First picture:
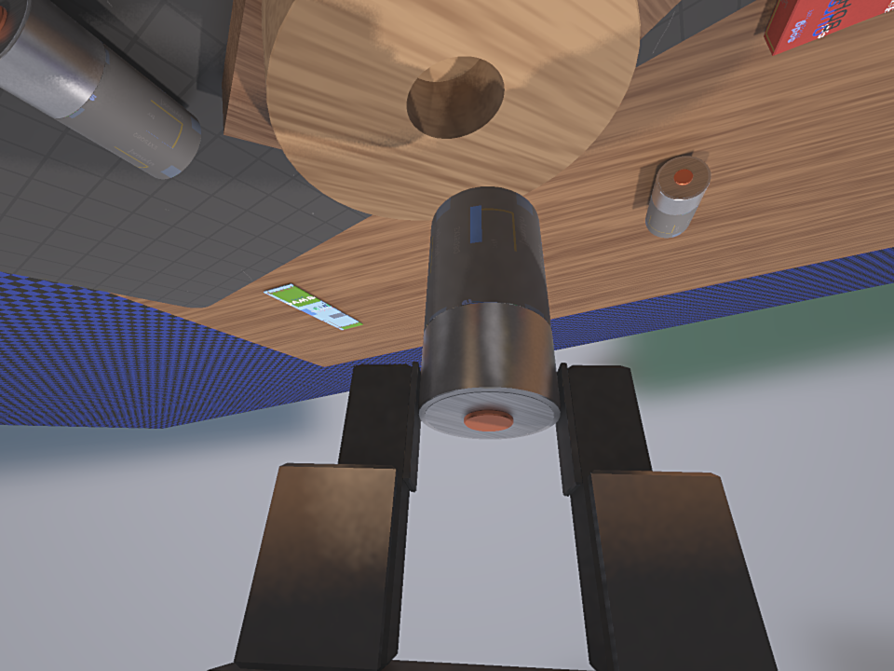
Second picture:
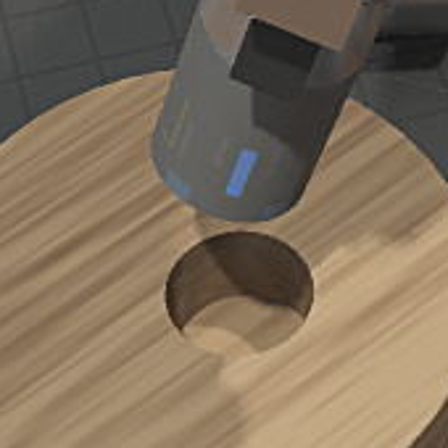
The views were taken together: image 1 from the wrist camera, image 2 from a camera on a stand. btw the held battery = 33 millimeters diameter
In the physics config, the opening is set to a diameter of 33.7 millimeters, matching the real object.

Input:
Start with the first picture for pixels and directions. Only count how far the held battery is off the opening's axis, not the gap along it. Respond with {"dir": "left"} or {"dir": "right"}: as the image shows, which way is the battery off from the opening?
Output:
{"dir": "right"}
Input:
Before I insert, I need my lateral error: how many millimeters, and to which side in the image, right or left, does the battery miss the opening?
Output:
1 mm, right
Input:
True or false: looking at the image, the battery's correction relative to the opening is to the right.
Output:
False
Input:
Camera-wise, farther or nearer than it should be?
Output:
Nearer
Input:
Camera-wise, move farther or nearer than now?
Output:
Farther
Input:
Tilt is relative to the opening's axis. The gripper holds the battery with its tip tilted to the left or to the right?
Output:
The tip is tilted to the right.
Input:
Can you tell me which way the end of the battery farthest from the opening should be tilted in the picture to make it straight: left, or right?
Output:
Right
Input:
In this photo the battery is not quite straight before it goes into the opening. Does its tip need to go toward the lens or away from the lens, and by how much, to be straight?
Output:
Toward the lens, 18°
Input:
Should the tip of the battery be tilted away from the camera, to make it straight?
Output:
No
